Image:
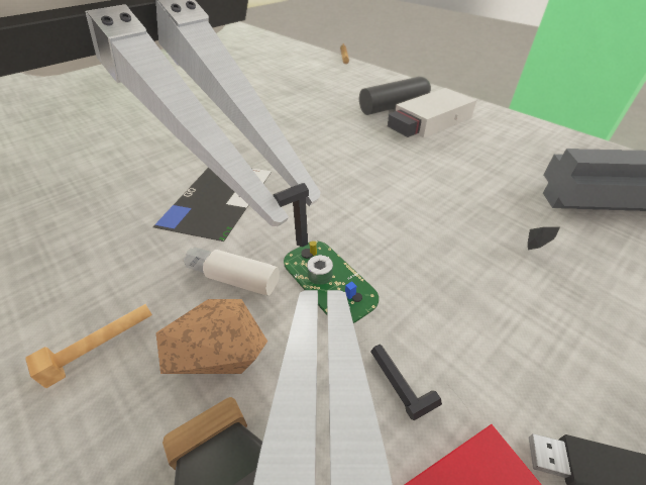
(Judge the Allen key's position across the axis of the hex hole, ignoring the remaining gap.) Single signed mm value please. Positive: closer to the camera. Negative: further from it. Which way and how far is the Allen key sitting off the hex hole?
5.1

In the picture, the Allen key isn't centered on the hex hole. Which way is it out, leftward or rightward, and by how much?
Leftward, 9.1 mm
